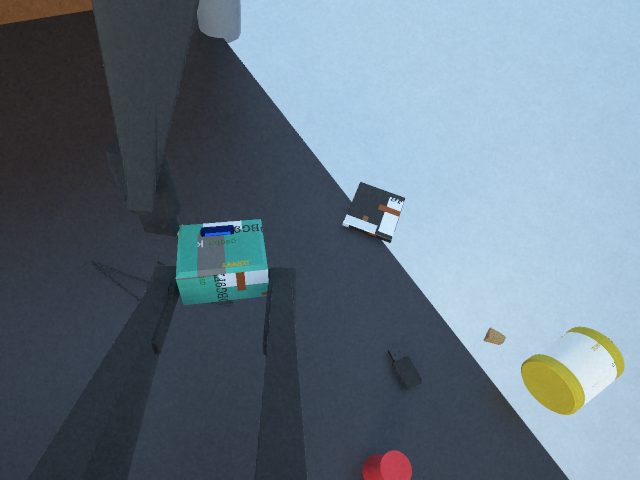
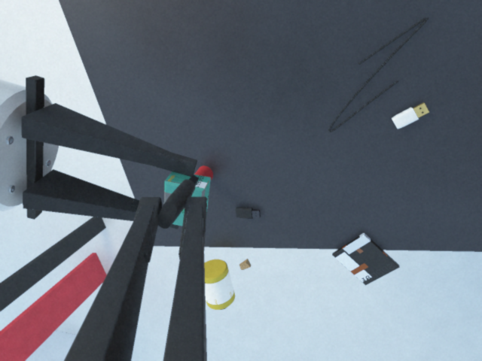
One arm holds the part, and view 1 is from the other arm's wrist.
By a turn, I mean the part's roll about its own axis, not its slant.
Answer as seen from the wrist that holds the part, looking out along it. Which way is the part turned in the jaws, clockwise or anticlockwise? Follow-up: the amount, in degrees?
clockwise, 26°
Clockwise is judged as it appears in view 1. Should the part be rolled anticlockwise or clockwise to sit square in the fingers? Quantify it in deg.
anticlockwise, 26°
